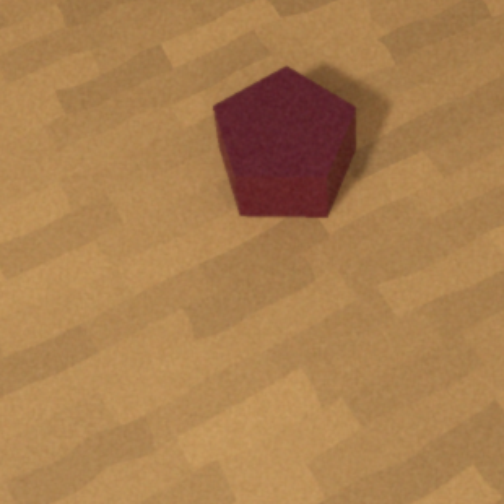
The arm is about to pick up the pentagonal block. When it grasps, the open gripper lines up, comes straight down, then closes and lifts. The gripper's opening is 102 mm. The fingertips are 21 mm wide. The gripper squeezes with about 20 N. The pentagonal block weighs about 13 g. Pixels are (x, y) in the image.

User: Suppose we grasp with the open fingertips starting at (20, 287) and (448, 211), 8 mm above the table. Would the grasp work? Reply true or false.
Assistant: false
